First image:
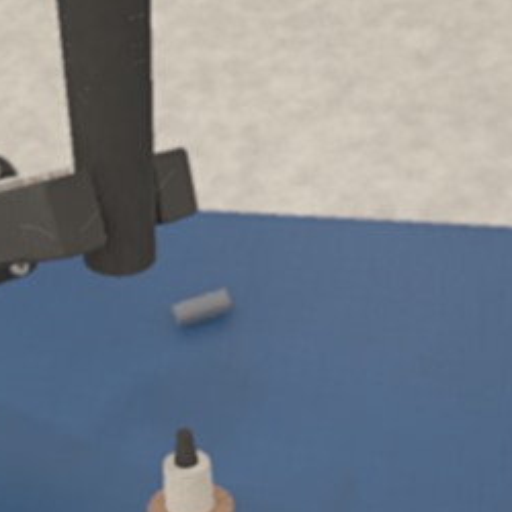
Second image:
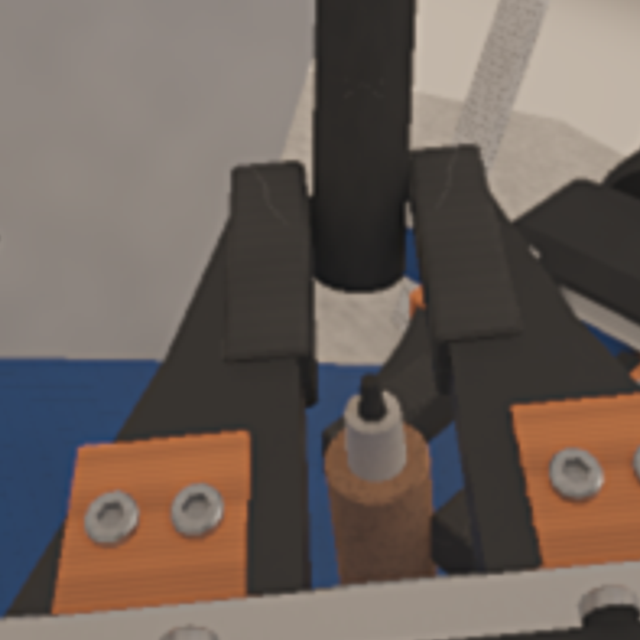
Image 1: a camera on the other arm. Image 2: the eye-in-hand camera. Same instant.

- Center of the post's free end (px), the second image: (369, 379)
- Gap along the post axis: 31.0 mm
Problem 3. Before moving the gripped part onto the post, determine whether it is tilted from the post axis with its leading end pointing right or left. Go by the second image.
Left
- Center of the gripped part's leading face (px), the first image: (119, 259)
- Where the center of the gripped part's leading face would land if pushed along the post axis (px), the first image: (139, 415)
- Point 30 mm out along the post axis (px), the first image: (171, 274)
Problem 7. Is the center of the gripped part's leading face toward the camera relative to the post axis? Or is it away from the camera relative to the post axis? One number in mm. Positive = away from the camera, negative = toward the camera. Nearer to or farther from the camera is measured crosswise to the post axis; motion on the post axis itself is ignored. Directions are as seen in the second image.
-11.8
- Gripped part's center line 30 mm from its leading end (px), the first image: (107, 63)
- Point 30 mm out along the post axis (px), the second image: (354, 223)
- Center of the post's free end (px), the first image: (184, 432)
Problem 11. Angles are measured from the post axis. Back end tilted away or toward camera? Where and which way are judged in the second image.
away
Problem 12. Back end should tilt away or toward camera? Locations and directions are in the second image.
toward
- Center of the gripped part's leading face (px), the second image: (357, 271)
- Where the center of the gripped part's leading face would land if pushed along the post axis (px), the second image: (373, 440)
